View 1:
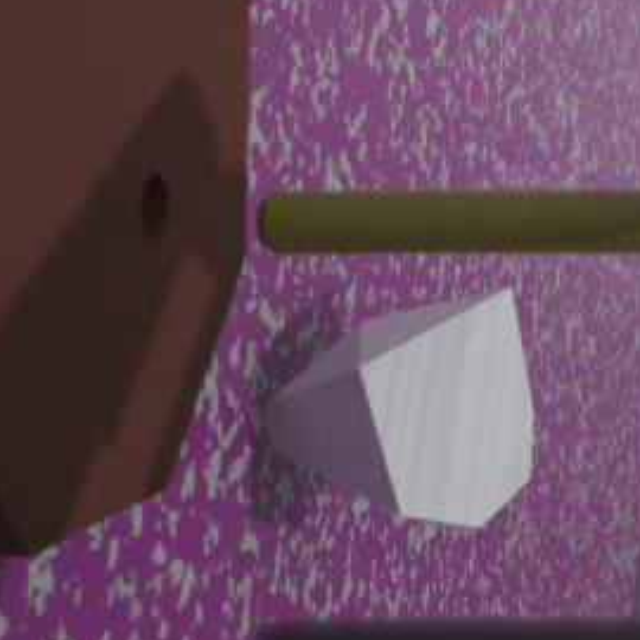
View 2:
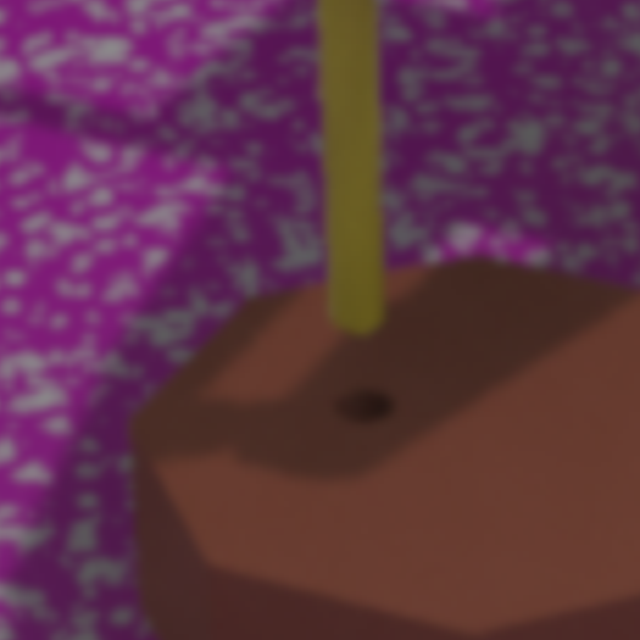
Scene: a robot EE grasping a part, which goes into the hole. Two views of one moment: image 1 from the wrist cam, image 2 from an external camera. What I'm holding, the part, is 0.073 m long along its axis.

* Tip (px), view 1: [262, 222]
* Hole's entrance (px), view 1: [155, 208]
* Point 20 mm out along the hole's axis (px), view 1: [416, 215]
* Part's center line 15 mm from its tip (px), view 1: [460, 221]
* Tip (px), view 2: [357, 323]
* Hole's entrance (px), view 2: [364, 406]
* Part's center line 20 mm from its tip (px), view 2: [351, 125]
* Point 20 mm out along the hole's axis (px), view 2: [362, 209]
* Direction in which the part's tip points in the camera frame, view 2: [-0.01, 0.84, 0.54]
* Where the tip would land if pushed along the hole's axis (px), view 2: [358, 401]
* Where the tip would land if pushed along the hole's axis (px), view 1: [156, 219]

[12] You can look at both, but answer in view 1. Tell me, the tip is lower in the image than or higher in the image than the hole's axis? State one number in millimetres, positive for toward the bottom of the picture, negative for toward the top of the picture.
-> 0.9

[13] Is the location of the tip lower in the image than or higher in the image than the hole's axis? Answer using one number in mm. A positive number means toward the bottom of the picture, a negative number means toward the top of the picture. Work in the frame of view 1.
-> 0.9

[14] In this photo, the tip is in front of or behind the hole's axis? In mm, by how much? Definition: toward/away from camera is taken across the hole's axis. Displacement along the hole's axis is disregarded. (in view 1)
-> 0.3 mm behind

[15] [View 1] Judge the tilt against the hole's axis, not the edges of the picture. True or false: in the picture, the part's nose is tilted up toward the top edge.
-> False
